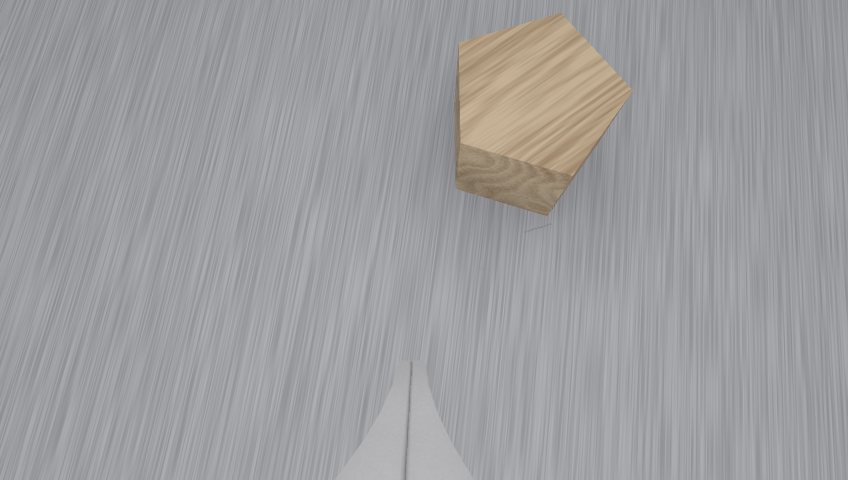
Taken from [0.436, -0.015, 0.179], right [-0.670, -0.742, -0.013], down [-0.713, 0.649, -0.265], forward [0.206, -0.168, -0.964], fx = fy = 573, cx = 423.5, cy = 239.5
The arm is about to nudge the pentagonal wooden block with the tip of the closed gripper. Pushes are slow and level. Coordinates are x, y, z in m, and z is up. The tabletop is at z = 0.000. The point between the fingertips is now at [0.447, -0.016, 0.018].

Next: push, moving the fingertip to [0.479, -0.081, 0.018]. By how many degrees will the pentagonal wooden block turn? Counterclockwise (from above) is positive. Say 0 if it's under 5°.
-7

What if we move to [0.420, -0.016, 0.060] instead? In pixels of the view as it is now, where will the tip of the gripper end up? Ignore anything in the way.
[496, 458]

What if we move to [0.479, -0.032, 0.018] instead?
[377, 245]
